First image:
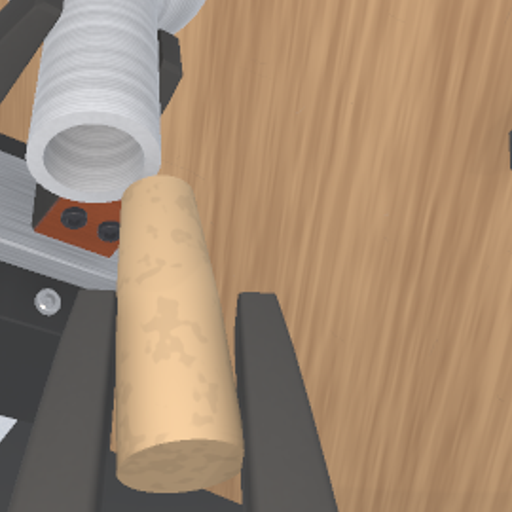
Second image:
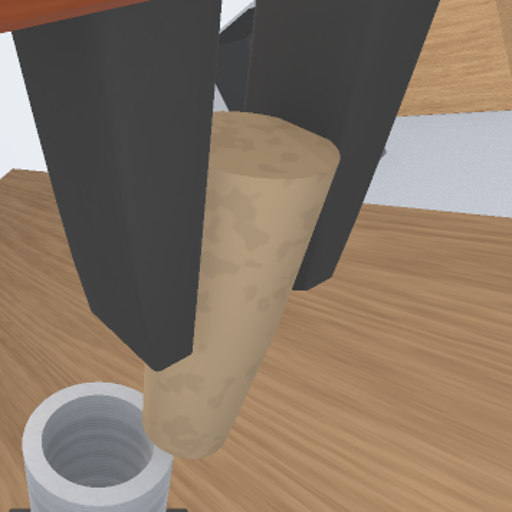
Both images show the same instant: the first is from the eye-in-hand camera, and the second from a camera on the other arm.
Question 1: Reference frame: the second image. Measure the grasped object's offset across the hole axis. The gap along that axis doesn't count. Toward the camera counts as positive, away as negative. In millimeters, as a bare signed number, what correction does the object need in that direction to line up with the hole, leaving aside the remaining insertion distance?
1.4
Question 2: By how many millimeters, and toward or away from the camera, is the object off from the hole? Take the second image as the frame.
1.4 mm away from the camera.
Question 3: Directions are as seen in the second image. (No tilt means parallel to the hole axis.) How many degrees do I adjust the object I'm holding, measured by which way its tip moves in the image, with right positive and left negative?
3°
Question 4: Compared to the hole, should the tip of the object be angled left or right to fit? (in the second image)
Right.
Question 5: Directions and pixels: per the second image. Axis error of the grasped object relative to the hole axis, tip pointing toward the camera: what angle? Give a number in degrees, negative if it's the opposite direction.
1
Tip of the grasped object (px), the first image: (157, 198)
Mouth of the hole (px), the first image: (94, 159)
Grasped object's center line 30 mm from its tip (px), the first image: (177, 412)
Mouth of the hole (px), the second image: (98, 437)
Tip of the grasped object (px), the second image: (184, 423)
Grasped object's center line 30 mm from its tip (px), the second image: (236, 203)
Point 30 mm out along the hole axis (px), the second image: (98, 231)
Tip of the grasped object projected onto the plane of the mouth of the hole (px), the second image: (182, 436)
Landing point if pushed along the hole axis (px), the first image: (157, 184)
